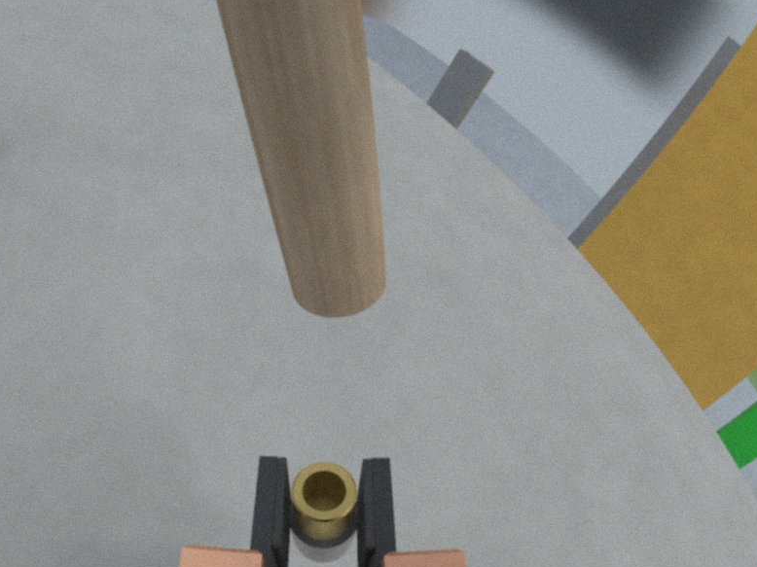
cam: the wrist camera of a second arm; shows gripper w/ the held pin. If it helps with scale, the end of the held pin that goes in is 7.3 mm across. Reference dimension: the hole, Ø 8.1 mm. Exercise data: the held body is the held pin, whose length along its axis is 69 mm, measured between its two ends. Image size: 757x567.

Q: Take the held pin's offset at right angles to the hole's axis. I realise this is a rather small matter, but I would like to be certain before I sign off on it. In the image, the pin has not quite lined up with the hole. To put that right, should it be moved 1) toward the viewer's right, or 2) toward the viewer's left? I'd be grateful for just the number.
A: 2
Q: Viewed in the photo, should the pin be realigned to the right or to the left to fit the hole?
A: Left
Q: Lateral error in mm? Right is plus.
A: 0.9 mm
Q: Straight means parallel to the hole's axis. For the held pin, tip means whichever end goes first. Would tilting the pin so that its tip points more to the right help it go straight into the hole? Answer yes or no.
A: no
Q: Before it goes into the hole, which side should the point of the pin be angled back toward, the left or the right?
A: It should be angled back toward the left.
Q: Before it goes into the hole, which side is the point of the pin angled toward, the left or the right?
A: It's angled toward the right.
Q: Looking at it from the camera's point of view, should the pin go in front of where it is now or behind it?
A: behind
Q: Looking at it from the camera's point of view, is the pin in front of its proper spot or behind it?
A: front
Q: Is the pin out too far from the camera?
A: No
